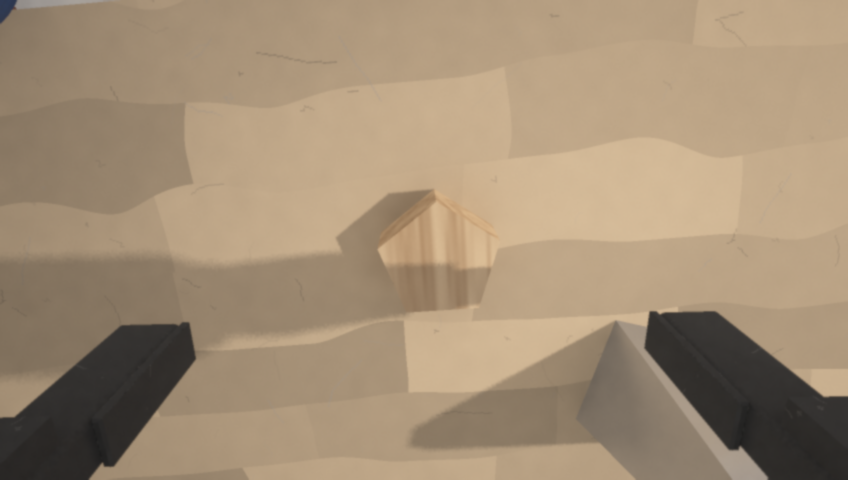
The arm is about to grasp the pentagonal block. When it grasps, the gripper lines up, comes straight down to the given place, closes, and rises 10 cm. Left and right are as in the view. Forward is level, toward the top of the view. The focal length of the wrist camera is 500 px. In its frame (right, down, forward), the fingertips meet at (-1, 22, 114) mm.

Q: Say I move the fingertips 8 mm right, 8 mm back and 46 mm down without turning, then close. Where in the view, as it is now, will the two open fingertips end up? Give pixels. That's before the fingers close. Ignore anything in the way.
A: (283, 290) and (605, 283)

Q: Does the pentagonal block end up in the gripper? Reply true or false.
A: true
